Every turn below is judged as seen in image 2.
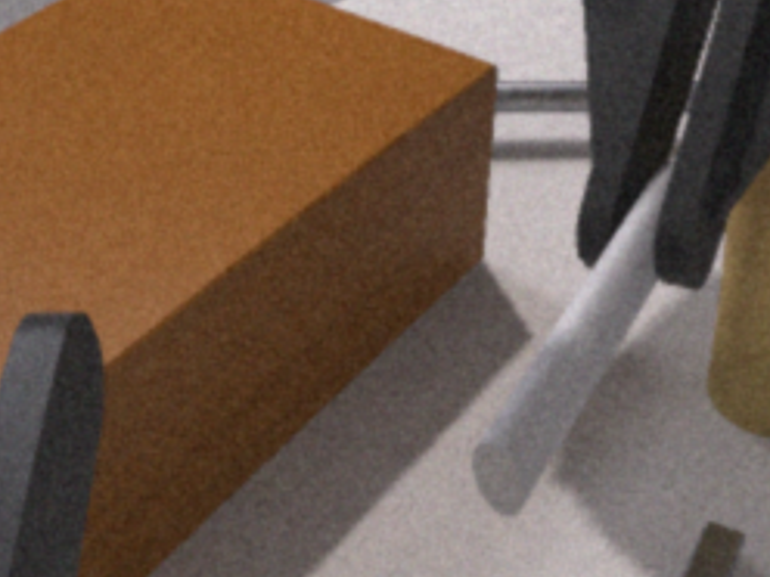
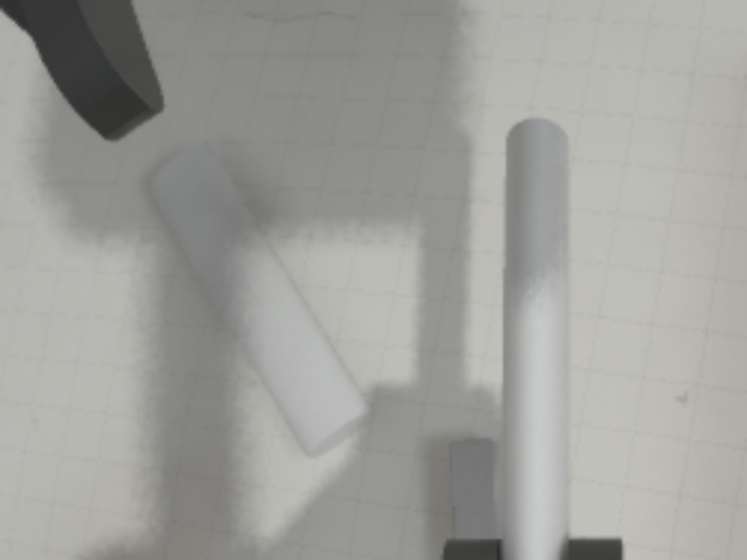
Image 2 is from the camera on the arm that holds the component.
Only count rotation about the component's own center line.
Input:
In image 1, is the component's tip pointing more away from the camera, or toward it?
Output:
toward
